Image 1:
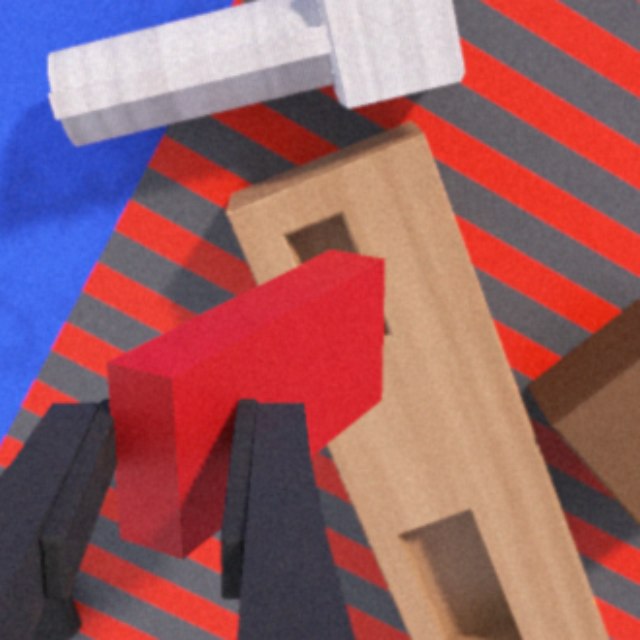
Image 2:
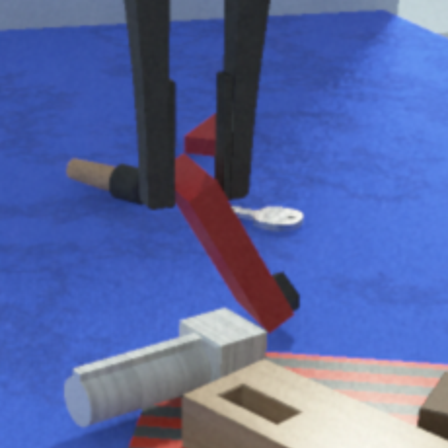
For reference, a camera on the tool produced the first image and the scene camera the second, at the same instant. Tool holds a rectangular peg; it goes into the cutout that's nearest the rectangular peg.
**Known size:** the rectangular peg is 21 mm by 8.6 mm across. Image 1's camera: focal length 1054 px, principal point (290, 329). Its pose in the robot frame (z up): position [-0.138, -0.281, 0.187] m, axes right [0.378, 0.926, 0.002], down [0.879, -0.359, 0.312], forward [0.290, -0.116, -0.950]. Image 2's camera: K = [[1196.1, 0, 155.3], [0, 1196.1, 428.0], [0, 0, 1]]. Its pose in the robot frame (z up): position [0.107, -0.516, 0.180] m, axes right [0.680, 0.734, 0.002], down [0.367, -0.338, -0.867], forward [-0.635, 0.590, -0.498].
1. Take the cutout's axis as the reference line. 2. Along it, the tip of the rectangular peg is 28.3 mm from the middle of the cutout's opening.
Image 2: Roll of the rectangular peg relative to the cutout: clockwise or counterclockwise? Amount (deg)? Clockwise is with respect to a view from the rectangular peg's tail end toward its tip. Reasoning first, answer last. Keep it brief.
Across its tip, its midline runs from (252, 317) to (277, 298)
Matched to the cutout, that would run from (255, 318) to (273, 296)
So it's rolled about 22° clockwise
Answer: clockwise, 22°
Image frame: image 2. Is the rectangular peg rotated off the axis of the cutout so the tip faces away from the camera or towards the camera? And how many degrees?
away, 18°
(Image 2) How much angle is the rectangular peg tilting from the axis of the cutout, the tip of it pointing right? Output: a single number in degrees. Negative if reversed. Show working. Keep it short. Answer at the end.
Tip at (264, 307)
30 mm back along its center line: (216, 227)
If it were straight, that would be at (270, 202)
The difference has a component of 51.9 px left
At about 3.86 px/mm, that's 51.9 / 3.86 = 13.4 mm
Its tail end leans asin(13.4 / 30) = 27° that way, so its tip points right
Answer: +27
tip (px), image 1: (356, 325)
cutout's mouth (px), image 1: (337, 286)
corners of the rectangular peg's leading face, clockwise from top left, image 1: (330, 249), (385, 258), (382, 400), (329, 388)
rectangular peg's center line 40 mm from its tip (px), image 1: (186, 435)
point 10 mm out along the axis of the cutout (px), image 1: (340, 304)
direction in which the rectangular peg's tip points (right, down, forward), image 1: [0.52, -0.31, 0.80]
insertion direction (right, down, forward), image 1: [0.00, -0.31, 0.95]
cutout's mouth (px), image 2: (259, 403)
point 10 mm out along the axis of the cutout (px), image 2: (260, 372)
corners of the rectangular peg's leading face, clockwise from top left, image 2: (236, 301), (260, 282), (294, 314), (269, 334)
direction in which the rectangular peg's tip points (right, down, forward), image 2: [0.47, 0.63, 0.62]
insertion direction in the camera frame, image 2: [0.00, 0.87, 0.50]
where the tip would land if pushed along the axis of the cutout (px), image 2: (260, 398)
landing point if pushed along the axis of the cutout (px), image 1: (346, 273)
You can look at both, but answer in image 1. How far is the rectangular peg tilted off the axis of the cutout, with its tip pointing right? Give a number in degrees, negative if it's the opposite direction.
+31
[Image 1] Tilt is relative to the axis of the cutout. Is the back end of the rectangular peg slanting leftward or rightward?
It slants leftward.
